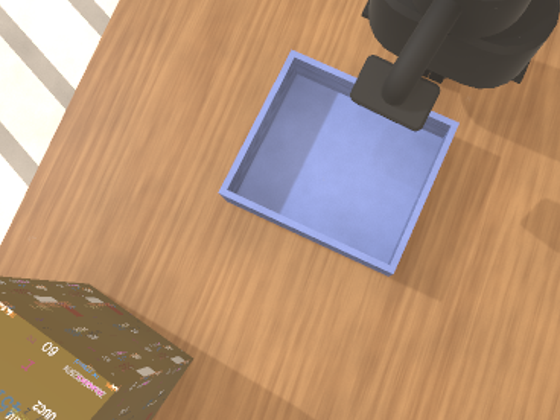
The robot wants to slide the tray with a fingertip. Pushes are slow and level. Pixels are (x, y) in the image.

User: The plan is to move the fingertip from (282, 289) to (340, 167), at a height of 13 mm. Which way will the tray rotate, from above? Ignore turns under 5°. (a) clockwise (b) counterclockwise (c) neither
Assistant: c
